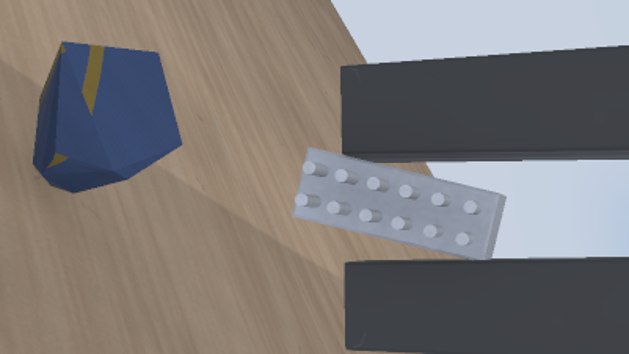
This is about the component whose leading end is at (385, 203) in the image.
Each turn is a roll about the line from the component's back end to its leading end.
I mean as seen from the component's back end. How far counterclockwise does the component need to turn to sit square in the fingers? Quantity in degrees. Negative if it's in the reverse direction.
-14
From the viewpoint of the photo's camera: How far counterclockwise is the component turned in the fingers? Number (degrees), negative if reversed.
-14
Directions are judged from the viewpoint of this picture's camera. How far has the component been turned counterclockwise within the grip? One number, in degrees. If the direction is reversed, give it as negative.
-14
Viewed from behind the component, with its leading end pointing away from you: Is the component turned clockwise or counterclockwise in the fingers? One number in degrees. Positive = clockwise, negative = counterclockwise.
-14
